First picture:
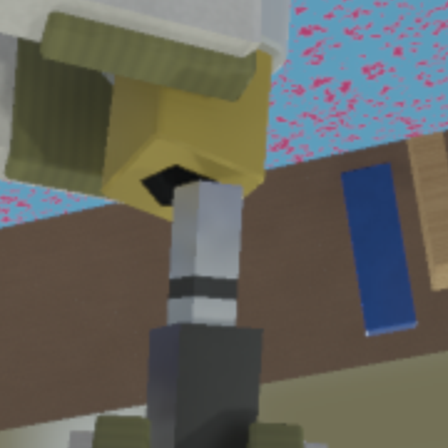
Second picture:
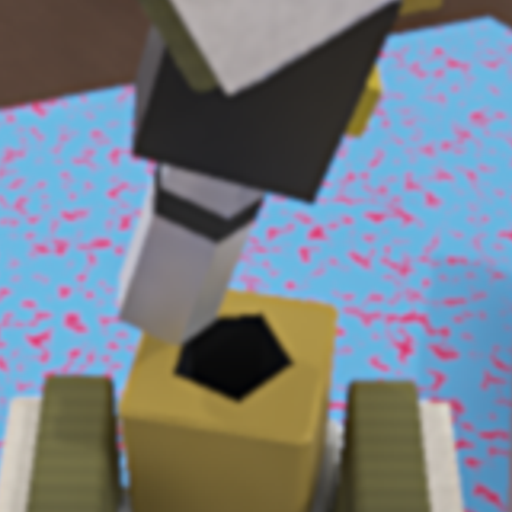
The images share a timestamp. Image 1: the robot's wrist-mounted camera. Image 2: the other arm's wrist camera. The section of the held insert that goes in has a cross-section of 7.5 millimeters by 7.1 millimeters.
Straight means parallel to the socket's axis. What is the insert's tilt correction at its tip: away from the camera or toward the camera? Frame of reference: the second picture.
The tip needs 7° away from the camera.
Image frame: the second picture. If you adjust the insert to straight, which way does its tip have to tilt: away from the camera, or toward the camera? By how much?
Away from the camera, 7 degrees
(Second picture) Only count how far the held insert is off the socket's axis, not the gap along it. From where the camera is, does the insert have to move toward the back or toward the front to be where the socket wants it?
front
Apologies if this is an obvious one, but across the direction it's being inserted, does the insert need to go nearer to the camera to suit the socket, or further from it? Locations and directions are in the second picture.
nearer
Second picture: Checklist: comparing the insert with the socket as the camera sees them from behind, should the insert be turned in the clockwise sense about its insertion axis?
Yes
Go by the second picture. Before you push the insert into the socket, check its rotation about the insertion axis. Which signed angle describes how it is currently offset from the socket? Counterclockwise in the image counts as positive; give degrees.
+11°
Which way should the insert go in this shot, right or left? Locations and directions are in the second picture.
It should go right.
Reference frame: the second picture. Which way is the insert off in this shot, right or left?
It's off to the left.
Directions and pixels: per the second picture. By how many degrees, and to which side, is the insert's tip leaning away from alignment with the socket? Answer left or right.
19 degrees, left
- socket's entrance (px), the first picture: (180, 188)
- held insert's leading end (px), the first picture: (211, 189)
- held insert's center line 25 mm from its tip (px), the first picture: (198, 429)
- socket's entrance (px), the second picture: (231, 354)
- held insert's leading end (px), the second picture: (161, 310)
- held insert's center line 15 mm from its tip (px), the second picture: (225, 133)
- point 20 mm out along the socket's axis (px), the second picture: (229, 131)
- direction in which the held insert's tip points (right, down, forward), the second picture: [-0.32, 0.65, 0.69]
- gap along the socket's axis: 2.4 mm
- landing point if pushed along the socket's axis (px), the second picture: (162, 332)
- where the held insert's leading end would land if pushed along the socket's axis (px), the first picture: (213, 169)
